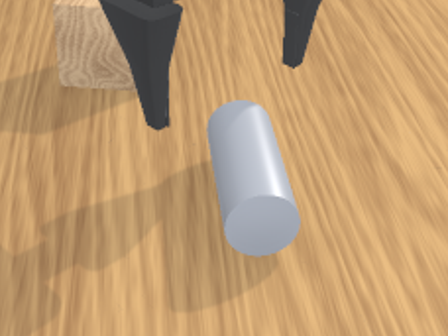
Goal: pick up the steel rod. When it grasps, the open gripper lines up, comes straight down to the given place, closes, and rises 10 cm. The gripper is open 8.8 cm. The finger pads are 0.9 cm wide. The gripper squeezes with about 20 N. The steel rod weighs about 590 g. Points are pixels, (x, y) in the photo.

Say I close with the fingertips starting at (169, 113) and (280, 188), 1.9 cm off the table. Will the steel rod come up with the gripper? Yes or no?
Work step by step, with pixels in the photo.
Way in: a finger hits the steel rod at (275, 170).
Answer: No
